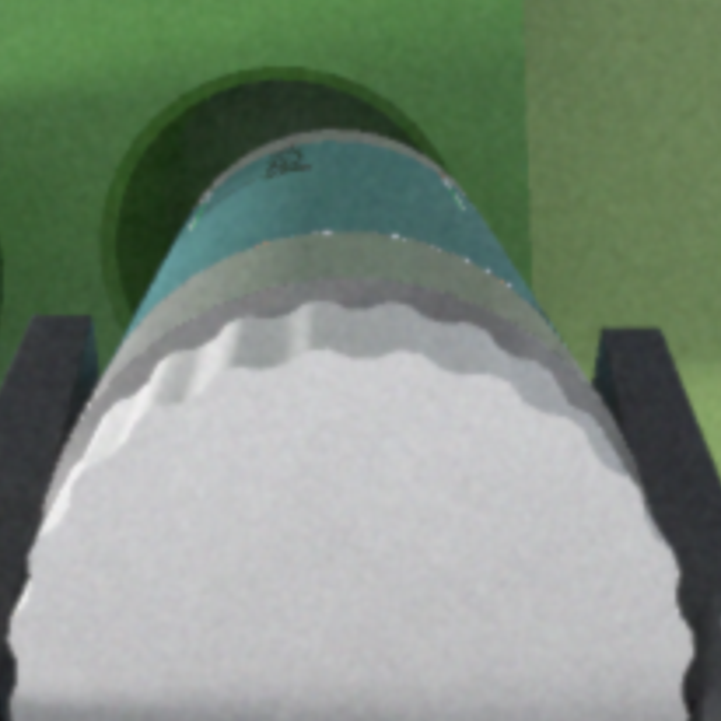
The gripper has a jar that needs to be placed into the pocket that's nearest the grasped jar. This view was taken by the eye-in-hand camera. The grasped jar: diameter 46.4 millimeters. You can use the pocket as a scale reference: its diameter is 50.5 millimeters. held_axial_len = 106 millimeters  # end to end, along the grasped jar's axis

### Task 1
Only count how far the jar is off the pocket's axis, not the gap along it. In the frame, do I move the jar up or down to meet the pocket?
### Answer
up
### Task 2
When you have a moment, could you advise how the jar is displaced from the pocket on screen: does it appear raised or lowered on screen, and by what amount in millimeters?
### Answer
Lowered, 4.4 mm
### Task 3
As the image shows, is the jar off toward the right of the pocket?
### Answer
Yes
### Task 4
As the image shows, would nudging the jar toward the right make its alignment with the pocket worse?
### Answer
Yes
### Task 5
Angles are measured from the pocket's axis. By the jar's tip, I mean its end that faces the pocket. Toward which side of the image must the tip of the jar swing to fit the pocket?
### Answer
Right
